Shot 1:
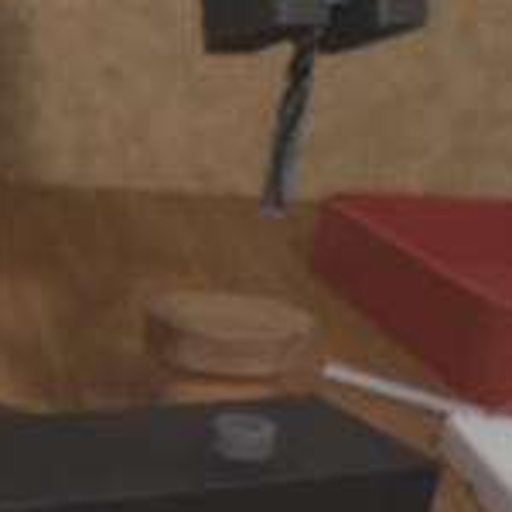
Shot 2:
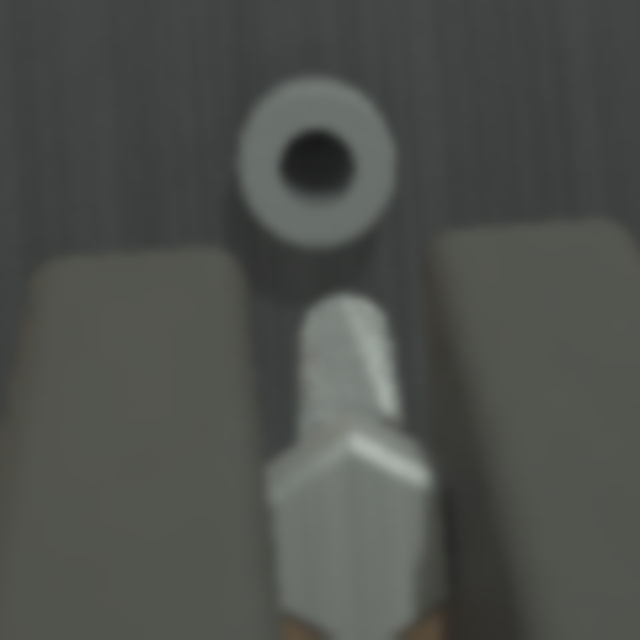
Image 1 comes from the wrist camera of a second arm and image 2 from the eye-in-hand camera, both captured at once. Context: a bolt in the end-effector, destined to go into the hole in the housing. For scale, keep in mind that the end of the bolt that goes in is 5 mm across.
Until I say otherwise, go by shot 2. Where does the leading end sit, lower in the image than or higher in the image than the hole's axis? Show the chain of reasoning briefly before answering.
Leading end at (345, 340), hole at (317, 167)
Gap along the axis ≈ 36.4 mm
Pushed straight in, it lands at (320, 211)
Its miss has a component of 43.9 px toward the bottom of the picture
Scale that way ≈ 14.81 px/mm
Offset = 43.9 / 14.81 = 3.0 mm
Final answer: lower

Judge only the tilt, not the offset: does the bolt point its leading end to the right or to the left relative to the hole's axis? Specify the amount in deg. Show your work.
Leading end at (345, 340)
30 mm back along its center line: (356, 505)
If it were straight, that would be at (378, 510)
The difference has a component of 21.5 px to the left
At about 23.19 px/mm, that's 21.5 / 23.19 = 0.9 mm
Its rear end leans asin(0.9 / 30) = 2° that way, so its leading end points to the right
Final answer: right, 2°

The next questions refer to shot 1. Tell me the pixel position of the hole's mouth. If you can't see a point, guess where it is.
(245, 423)

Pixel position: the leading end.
(271, 211)

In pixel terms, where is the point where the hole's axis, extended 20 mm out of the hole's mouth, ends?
(264, 312)

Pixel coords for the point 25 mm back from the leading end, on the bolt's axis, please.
(305, 48)

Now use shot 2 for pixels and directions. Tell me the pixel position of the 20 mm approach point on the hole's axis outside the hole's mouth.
(329, 225)

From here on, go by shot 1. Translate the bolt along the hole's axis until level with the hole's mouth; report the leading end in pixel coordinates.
(236, 418)

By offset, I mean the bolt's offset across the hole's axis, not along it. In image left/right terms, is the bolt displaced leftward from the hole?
Yes

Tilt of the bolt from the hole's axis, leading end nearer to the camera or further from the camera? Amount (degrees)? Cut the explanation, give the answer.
nearer, 1°
